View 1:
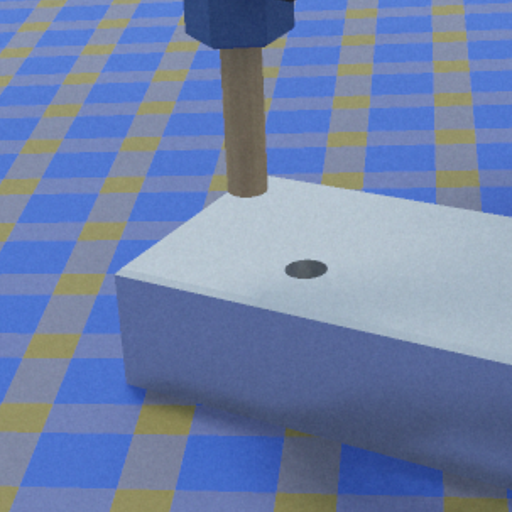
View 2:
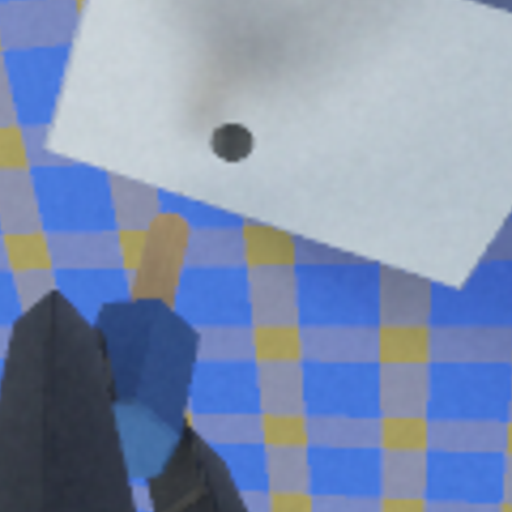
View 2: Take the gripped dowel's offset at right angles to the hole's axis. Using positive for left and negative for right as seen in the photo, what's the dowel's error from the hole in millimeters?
+4.9 mm

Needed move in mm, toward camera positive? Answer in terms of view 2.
6.0 mm

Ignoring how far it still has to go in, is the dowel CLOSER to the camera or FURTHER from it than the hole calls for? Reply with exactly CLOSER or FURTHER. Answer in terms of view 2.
FURTHER
